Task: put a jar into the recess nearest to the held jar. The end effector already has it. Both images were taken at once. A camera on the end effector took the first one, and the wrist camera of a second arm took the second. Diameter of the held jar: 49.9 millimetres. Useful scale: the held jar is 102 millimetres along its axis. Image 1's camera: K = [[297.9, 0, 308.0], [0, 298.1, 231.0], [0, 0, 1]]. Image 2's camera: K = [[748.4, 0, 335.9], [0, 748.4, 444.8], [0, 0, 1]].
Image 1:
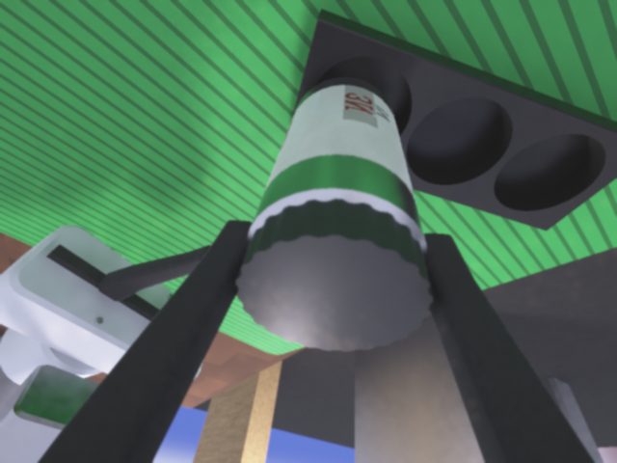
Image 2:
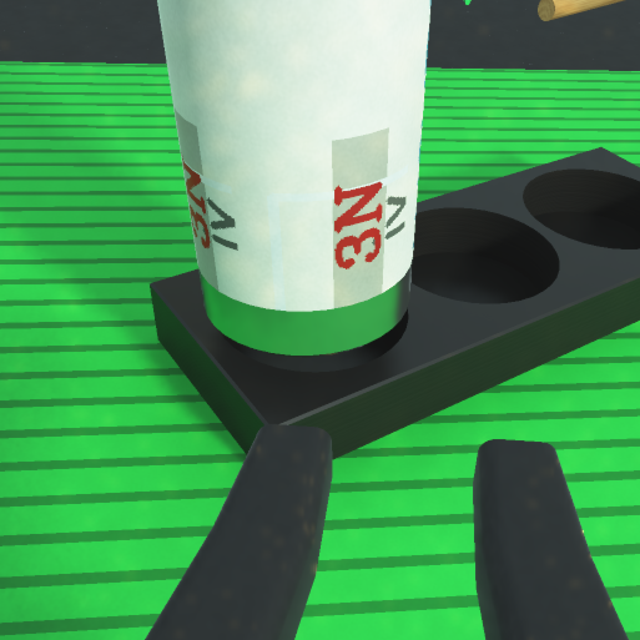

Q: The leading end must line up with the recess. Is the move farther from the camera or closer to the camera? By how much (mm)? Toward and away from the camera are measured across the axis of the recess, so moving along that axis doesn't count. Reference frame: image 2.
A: Farther, 9 mm

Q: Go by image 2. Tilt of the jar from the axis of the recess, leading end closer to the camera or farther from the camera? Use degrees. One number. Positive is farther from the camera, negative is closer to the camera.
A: -2

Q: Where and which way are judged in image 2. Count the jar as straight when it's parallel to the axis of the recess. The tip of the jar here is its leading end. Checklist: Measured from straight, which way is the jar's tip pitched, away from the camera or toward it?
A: The tip is pitched 2° toward the camera.

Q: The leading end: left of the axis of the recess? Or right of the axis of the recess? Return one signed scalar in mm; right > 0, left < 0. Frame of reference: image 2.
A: -1
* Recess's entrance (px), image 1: (358, 113)
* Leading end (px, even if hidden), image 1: (342, 130)
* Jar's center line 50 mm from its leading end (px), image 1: (338, 186)
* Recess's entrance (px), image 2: (311, 308)
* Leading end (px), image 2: (307, 300)
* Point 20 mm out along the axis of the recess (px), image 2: (313, 240)
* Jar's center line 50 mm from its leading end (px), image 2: (298, 85)
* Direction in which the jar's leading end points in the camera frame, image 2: [0.01, 0.72, 0.69]
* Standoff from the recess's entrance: 9 mm
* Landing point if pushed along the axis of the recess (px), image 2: (306, 329)
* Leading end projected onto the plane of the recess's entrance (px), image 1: (342, 121)
